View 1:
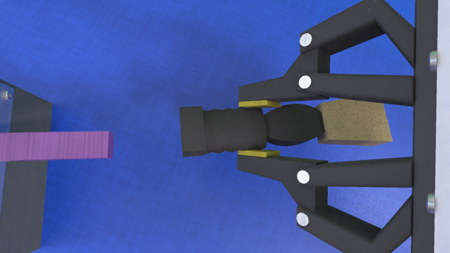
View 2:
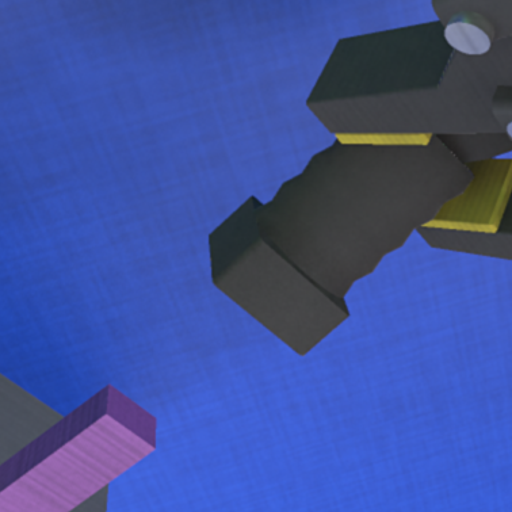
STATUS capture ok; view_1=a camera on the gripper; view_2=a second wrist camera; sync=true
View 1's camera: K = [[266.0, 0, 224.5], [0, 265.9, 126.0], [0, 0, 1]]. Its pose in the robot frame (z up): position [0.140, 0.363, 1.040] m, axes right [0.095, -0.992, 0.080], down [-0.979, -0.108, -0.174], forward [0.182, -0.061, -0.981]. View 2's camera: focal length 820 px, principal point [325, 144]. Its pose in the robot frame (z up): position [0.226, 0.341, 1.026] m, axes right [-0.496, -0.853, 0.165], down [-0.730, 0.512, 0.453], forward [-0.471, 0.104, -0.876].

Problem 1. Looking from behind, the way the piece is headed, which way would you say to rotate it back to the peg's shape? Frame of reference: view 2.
Counterclockwise.
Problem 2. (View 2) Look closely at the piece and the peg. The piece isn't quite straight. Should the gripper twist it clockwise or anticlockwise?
anticlockwise
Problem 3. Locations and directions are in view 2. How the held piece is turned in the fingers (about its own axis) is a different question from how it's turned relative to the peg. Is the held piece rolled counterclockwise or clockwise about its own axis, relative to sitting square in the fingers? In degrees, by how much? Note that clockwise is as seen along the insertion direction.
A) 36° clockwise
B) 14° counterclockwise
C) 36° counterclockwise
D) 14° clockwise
D
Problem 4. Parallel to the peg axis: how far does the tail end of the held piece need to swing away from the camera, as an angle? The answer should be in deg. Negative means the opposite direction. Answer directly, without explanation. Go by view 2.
-1
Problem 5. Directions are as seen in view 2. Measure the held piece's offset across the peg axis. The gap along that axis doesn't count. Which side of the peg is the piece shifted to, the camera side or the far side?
The camera side, 2.3 mm.
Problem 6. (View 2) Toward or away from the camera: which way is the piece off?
Toward the camera
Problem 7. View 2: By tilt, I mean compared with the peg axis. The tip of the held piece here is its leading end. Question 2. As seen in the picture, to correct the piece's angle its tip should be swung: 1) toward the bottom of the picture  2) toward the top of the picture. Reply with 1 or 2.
2
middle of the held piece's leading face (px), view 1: [180, 133]
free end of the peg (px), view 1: [110, 145]
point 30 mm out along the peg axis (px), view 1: [183, 143]
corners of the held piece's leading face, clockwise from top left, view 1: [179, 106], [179, 116], [182, 157], [182, 152]
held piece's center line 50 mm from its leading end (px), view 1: [290, 125]
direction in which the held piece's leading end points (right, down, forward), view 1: [-0.99, 0.07, -0.16]
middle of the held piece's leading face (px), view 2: [254, 295]
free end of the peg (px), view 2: [132, 416]
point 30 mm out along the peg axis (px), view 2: [277, 309]
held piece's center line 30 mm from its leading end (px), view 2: [401, 163]
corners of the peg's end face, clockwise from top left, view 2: [109, 383], [156, 418], [155, 448], [106, 414]
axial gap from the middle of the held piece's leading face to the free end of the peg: 0.0291 m
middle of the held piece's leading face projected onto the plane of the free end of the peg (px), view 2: [112, 400]
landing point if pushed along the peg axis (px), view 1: [111, 134]
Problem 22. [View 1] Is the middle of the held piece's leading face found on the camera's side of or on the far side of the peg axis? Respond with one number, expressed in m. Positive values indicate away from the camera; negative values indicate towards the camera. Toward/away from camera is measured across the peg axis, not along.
0.0009
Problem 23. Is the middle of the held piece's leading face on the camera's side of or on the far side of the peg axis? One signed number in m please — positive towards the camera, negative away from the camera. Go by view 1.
-0.0009
